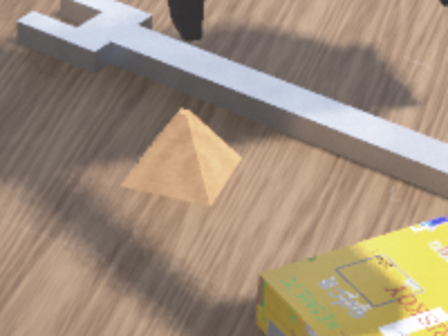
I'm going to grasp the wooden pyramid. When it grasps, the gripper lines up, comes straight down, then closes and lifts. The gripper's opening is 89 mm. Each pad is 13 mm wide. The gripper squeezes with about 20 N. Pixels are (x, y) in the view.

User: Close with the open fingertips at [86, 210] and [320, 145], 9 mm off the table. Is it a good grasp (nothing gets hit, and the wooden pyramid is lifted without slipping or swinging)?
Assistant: No
